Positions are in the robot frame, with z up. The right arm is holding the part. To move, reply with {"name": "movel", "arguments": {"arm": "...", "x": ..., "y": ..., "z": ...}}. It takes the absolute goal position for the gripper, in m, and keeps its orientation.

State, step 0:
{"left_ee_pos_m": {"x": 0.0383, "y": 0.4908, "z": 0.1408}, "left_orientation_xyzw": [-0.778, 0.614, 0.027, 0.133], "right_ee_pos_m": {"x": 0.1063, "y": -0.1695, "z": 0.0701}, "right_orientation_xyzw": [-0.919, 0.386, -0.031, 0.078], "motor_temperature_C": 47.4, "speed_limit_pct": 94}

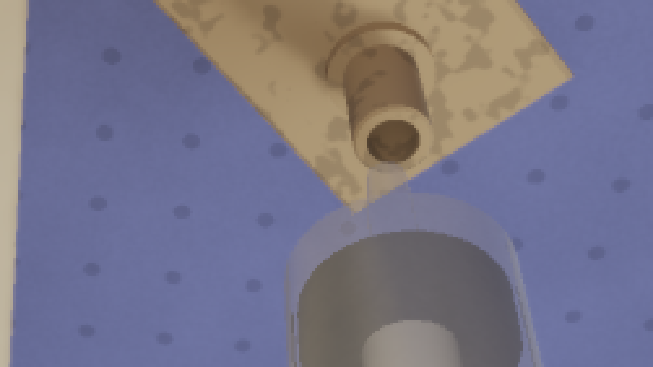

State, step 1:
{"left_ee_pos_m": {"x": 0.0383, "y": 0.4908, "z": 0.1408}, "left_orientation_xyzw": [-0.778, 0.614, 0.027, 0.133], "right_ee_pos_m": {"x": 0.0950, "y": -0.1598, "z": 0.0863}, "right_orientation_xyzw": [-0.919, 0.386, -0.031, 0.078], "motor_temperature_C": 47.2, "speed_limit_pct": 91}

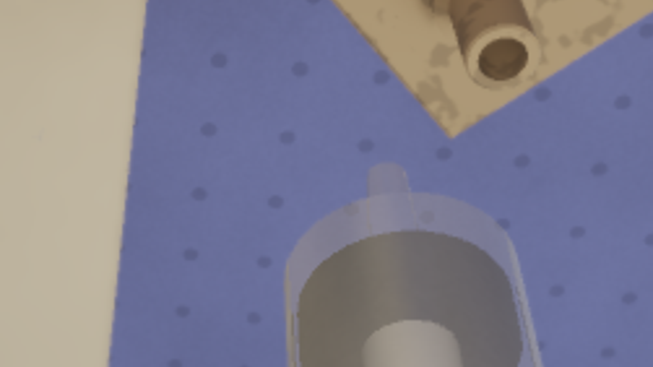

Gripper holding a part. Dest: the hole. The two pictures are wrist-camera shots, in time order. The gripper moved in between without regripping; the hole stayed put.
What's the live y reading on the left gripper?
0.4908
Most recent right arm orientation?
[-0.919, 0.386, -0.031, 0.078]
